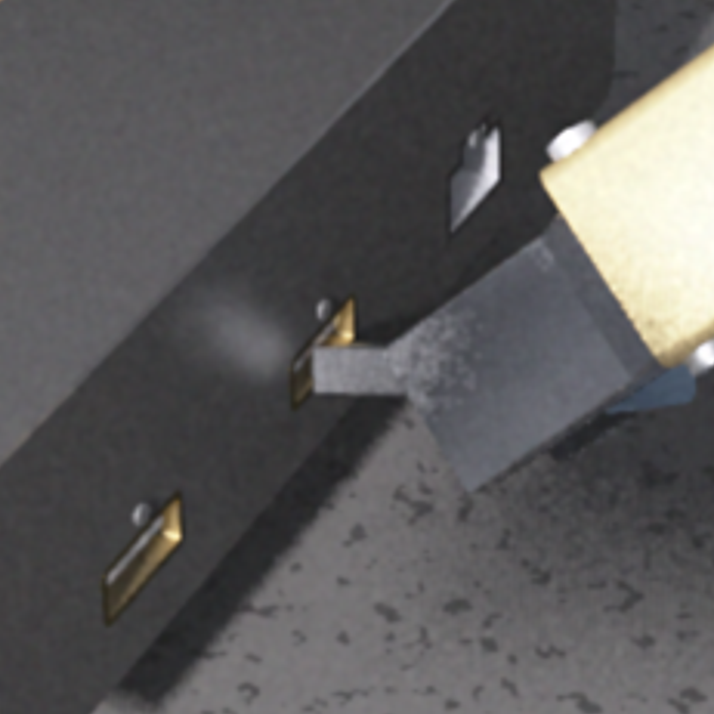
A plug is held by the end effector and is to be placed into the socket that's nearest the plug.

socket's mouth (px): [323, 351]
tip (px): [343, 366]
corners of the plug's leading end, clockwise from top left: [311, 347], [373, 341], [374, 385], [312, 392]
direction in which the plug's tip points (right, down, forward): [-0.84, 0.04, 0.53]
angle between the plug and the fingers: 33°
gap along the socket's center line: 0.25 cm
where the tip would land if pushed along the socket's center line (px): [321, 360]
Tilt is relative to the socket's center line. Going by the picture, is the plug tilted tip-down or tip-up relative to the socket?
tip-down
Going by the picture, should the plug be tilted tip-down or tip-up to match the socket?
tip-up
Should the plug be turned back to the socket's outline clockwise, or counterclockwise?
counterclockwise
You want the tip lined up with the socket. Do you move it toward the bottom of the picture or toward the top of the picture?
up
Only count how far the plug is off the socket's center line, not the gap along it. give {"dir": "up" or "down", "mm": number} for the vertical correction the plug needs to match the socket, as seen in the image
{"dir": "up", "mm": 0.9}
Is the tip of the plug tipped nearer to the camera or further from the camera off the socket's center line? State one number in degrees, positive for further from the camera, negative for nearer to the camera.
+10
